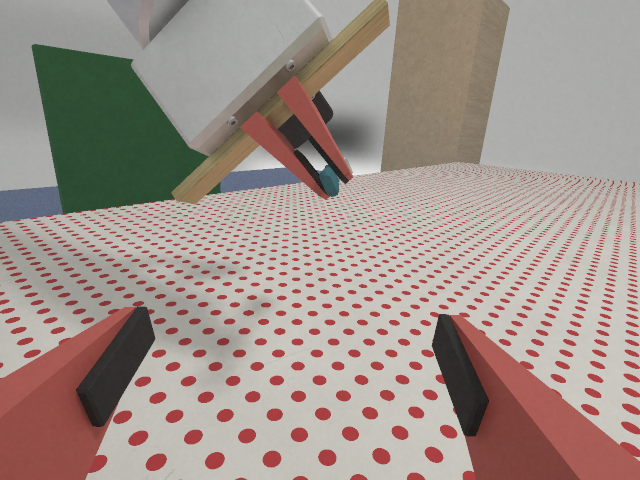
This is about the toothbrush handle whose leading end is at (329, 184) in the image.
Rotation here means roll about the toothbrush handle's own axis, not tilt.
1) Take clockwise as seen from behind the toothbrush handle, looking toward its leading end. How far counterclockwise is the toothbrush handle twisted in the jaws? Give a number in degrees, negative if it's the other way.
15

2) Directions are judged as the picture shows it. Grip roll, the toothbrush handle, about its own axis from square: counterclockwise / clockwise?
clockwise
